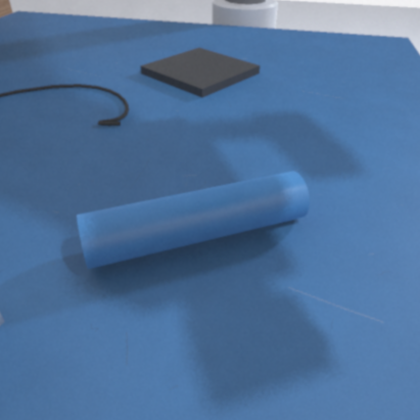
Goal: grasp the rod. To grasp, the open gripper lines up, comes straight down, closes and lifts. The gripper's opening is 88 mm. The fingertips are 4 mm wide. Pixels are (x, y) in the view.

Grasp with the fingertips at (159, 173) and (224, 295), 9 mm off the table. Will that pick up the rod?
Yes
